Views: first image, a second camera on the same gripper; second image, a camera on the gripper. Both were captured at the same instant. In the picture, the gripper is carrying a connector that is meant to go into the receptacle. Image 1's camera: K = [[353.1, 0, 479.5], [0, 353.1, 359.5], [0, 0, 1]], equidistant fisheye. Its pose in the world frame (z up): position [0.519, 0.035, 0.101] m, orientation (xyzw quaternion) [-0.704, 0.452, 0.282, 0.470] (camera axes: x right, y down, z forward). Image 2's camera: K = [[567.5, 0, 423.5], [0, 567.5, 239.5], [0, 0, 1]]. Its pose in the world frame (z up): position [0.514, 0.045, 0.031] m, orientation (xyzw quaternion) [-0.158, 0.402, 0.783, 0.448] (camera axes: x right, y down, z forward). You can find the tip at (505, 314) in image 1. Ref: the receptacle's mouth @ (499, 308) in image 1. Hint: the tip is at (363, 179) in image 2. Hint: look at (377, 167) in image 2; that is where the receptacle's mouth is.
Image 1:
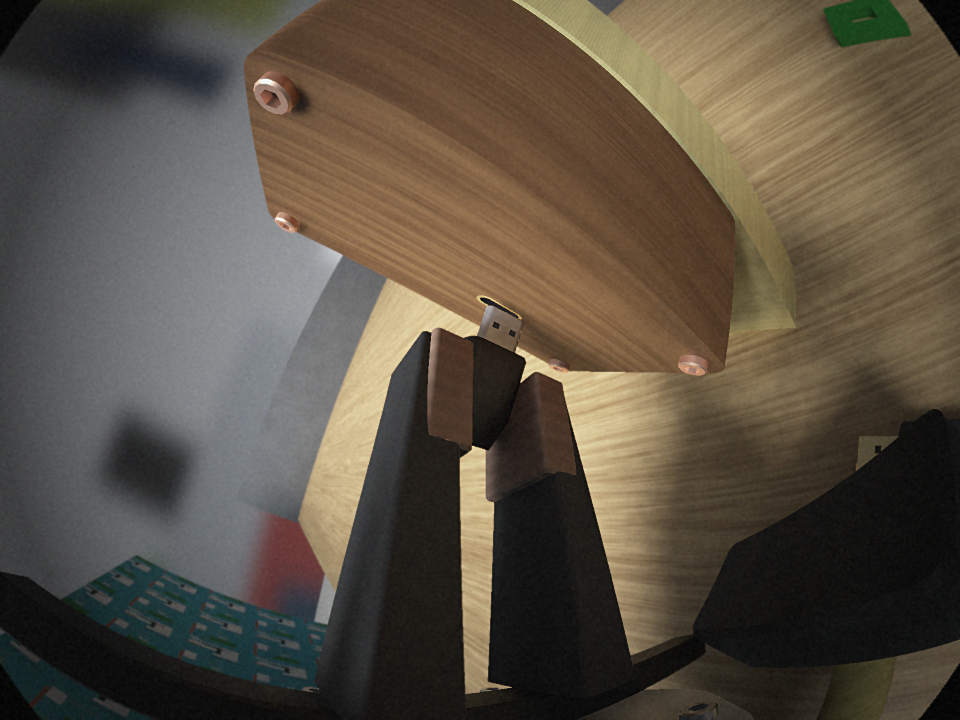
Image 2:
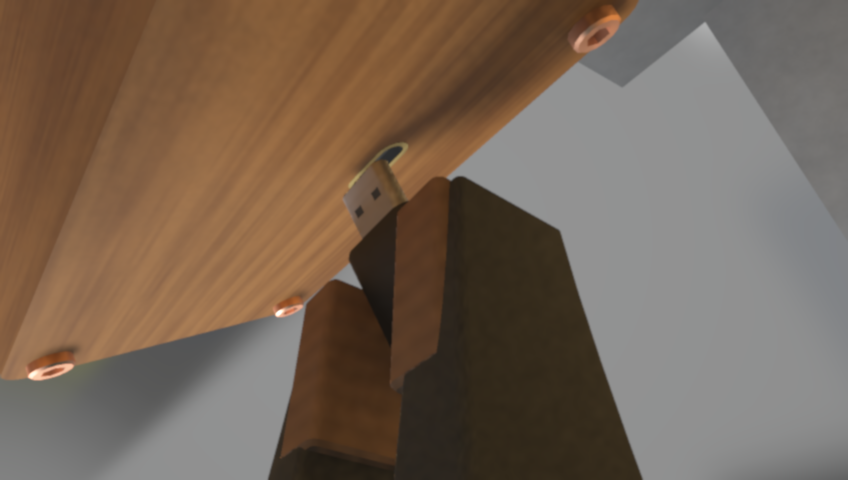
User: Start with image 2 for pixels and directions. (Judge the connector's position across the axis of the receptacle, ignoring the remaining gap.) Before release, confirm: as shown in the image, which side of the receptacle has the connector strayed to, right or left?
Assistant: Left
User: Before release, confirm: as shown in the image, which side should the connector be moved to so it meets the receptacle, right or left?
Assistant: Right
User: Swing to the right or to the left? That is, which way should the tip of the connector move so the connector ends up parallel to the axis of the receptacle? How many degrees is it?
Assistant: 1° right
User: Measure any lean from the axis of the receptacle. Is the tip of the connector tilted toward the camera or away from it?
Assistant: away
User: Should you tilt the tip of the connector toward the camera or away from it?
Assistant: toward
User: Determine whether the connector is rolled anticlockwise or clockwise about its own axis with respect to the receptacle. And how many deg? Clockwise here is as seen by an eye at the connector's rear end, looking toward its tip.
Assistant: 0°
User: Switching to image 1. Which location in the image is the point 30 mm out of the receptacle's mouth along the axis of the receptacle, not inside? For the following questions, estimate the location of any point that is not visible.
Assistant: (442, 452)
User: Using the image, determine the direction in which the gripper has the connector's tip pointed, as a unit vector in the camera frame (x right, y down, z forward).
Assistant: [0.30, -0.93, 0.20]
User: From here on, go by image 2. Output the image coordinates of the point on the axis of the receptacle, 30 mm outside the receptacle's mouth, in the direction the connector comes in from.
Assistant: (489, 390)
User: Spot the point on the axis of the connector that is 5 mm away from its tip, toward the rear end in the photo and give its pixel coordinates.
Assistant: (381, 214)
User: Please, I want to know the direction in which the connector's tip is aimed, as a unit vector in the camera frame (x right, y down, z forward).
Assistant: [-0.45, -0.84, 0.30]
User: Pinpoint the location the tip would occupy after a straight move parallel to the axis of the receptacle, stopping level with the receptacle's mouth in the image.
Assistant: (357, 167)
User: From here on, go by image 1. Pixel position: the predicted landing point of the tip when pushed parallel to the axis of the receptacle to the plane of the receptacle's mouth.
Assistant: (509, 305)
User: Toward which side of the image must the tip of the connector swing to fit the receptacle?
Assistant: Right
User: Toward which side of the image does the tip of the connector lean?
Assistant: Left
